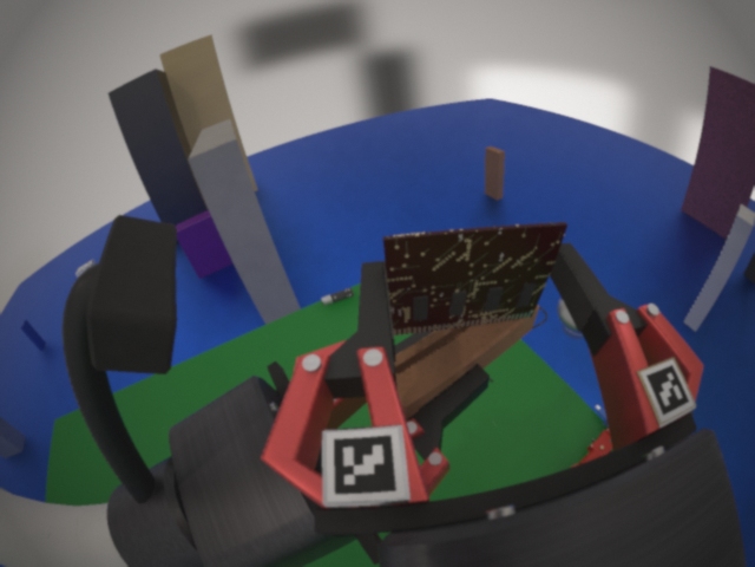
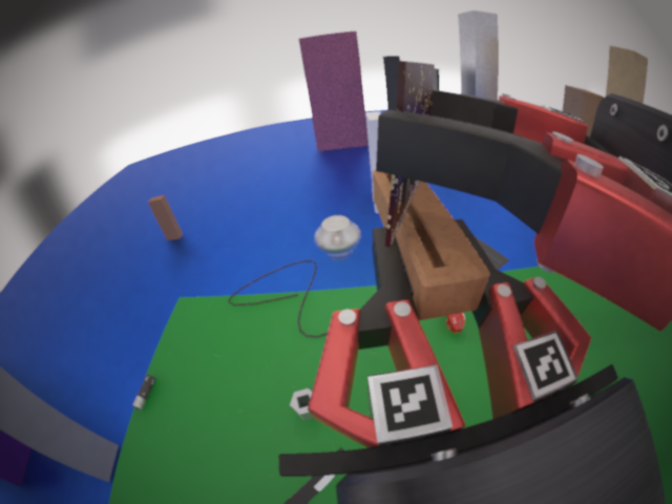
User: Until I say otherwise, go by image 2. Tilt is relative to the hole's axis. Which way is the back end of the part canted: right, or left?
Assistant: It's canted right.
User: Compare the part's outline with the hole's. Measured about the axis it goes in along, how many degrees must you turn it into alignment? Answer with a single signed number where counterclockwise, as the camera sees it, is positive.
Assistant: +28 degrees
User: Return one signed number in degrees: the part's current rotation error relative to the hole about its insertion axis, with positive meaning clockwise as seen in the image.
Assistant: 28
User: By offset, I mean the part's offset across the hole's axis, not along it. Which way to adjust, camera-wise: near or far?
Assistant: Near.
